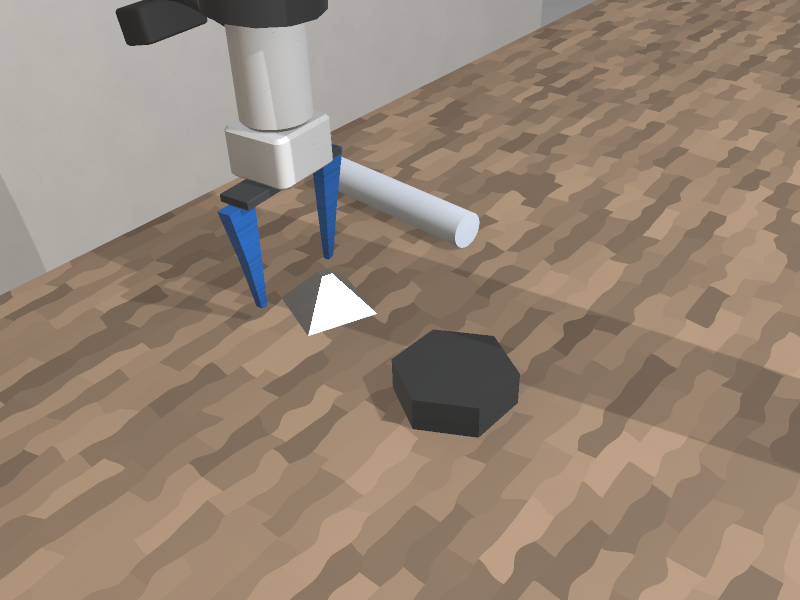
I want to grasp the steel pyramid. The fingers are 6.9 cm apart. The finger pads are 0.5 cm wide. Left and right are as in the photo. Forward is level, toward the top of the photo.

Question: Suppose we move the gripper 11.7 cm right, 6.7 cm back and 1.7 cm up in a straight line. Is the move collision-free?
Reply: Yes
